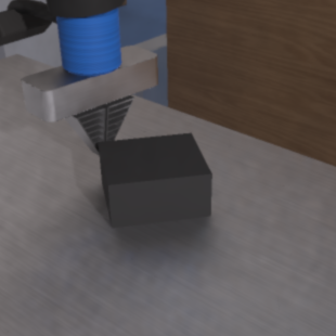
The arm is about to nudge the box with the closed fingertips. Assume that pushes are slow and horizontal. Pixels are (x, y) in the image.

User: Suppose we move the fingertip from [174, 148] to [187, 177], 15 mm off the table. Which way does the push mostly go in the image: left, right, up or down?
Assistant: down

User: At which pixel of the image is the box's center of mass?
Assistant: [153, 178]

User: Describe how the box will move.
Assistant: It slides, and turns clockwise by about 35° (seen from above).
